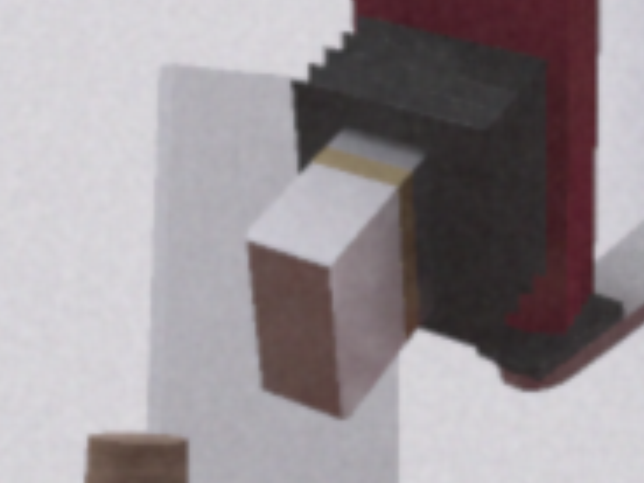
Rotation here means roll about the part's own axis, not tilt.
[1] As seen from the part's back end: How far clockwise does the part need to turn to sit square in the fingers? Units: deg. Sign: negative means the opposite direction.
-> +16
